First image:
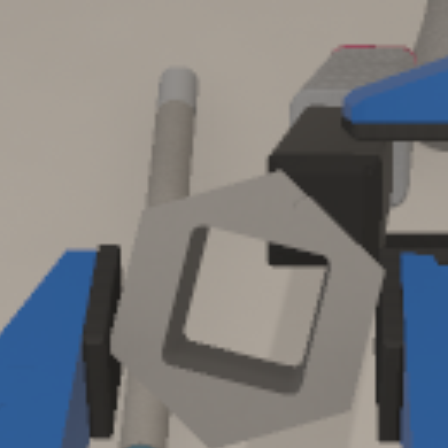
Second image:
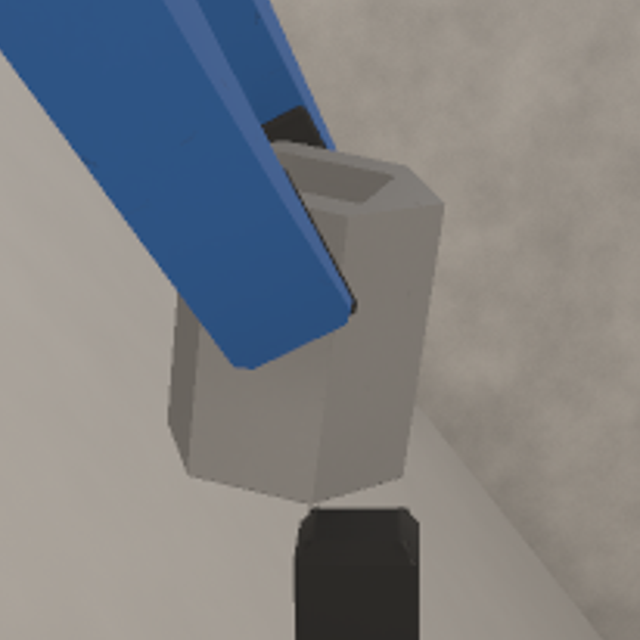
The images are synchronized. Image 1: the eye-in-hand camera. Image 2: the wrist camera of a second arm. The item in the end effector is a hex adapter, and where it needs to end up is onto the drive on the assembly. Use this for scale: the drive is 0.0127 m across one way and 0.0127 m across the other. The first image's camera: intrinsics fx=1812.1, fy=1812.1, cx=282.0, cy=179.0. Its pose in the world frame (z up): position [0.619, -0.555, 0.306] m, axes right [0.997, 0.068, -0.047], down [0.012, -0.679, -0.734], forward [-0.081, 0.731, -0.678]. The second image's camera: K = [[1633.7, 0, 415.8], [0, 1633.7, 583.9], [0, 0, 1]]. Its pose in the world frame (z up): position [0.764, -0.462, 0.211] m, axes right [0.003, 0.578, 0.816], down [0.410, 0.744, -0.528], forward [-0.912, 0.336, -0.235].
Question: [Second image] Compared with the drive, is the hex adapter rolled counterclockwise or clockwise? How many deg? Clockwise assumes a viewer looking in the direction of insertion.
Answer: clockwise, 13°
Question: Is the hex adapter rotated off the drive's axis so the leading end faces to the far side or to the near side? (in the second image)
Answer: far side
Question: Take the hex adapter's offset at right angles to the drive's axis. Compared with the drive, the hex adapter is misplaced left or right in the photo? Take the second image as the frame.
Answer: Left
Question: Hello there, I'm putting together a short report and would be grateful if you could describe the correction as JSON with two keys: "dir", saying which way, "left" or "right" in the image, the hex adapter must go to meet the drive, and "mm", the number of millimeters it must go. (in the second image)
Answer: {"dir": "right", "mm": 7.5}
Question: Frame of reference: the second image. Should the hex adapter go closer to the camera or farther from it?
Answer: Closer
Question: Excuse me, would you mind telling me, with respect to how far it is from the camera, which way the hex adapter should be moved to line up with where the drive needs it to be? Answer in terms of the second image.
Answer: Nearer the camera
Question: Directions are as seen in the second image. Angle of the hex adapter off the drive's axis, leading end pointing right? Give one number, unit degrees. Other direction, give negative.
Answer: -8
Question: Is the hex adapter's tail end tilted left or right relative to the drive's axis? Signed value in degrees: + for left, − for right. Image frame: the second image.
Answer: -8
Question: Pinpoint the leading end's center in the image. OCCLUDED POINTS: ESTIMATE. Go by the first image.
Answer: (256, 294)
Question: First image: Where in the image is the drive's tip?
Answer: (322, 213)
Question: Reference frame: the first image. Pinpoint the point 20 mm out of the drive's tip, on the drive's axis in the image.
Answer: (310, 244)
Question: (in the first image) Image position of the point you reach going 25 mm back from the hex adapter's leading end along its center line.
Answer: (247, 307)
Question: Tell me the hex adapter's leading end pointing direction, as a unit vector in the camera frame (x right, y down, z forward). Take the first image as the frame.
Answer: [0.02, 0.01, 1.00]
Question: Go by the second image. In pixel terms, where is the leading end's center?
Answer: (283, 451)
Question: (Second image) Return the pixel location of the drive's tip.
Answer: (357, 523)
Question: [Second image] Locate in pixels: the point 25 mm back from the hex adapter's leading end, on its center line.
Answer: (310, 220)
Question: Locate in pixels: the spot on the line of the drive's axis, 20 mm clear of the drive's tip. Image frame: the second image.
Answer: (354, 335)
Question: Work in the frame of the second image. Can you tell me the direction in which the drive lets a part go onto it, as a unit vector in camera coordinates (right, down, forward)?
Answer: [0.00, 0.91, 0.41]
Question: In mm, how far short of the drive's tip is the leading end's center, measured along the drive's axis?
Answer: 5.5 mm
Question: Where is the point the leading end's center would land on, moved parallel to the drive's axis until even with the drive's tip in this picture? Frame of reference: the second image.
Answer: (285, 500)
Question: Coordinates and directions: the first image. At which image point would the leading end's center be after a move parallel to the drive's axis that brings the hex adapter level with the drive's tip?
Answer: (261, 284)
